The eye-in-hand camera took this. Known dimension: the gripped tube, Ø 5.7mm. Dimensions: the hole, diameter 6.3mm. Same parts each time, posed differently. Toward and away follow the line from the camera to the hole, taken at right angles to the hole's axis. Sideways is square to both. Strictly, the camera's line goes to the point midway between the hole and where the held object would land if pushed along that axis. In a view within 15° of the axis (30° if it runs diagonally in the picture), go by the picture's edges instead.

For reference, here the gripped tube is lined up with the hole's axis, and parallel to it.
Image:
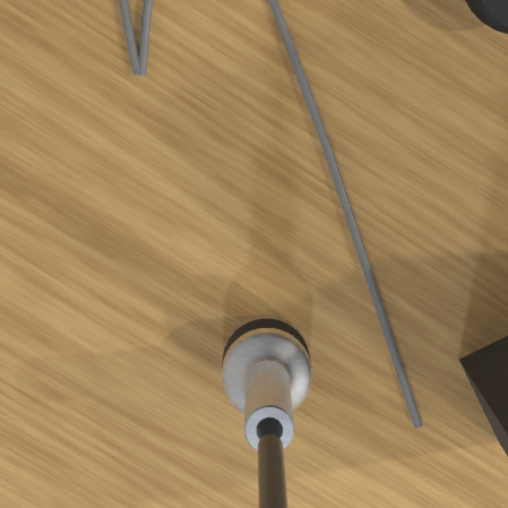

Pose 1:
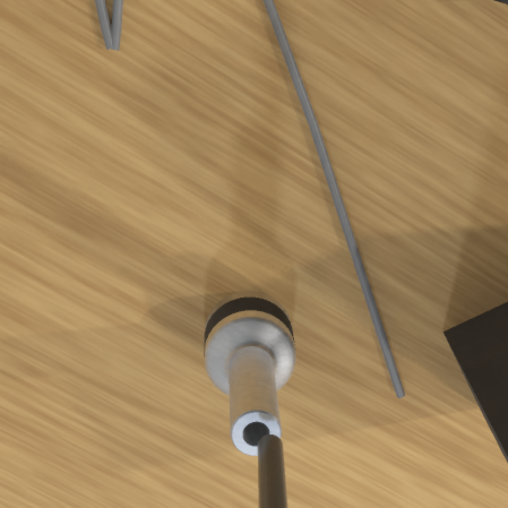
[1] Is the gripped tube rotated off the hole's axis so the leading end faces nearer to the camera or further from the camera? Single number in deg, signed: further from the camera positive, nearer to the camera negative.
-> 9.0
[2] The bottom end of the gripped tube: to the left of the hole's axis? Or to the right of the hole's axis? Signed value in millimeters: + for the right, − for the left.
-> 3
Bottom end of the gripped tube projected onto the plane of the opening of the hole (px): (269, 433)
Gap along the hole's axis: 5 mm

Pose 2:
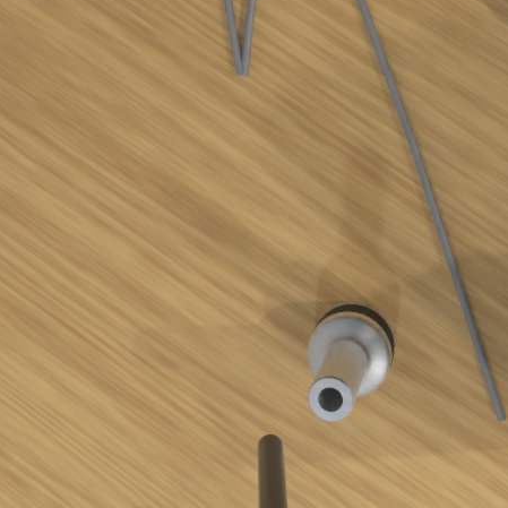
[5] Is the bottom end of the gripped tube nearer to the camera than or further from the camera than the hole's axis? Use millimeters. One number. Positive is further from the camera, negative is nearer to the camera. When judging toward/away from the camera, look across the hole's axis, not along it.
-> 4
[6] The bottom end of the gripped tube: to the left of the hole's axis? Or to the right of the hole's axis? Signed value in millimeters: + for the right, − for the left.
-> -8
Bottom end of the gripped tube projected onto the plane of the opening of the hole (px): (295, 399)
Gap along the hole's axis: 30 mm

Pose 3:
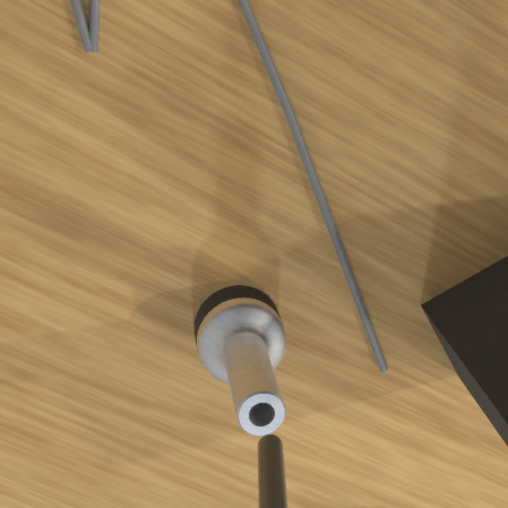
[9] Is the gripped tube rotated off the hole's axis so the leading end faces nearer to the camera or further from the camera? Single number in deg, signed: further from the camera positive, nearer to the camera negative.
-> 10.6
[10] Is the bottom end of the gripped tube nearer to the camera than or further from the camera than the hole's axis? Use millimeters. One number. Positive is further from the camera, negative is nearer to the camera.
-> 0
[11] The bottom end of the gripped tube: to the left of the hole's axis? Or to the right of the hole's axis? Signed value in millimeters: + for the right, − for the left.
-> 0
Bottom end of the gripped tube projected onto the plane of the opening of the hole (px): (261, 414)
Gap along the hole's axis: 13 mm

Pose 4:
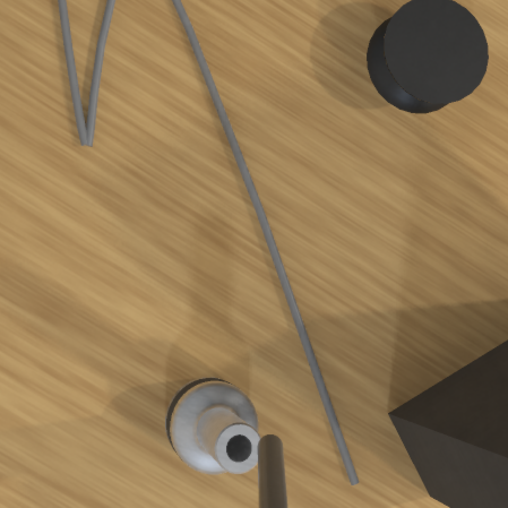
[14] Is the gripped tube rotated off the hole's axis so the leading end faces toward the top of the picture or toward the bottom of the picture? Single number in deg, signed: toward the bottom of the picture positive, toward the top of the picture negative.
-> -15.1
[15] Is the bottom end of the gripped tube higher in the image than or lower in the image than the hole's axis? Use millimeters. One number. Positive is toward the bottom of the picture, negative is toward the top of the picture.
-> -3
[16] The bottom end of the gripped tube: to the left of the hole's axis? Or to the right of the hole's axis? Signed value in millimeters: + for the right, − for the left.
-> 4
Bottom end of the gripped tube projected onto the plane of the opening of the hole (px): (254, 434)
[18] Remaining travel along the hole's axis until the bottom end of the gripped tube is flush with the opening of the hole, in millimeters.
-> Hard to tell from nearly end-on: probably 0 to 23 mm. A look from the side would help.
